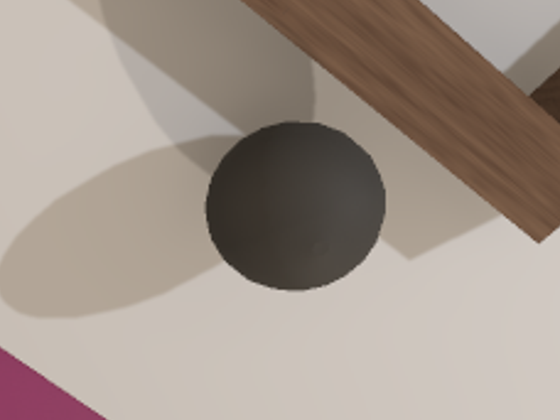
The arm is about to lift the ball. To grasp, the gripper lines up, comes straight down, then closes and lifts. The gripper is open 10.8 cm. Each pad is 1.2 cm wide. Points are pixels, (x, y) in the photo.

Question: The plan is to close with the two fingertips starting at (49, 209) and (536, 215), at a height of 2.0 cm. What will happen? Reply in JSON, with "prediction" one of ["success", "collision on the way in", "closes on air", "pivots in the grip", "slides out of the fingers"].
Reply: {"prediction": "success"}
